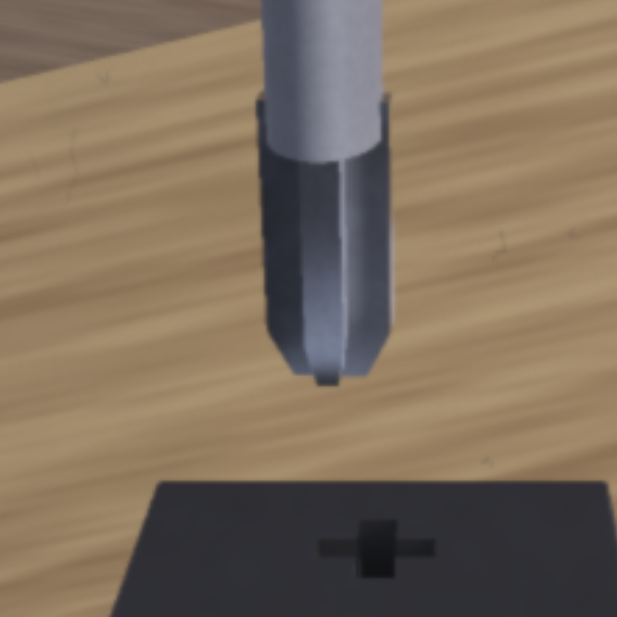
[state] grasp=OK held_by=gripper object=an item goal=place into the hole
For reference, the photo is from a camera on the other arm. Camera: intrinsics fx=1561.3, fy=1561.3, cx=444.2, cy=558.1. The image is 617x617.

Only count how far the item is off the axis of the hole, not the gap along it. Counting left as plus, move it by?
-3.5 mm
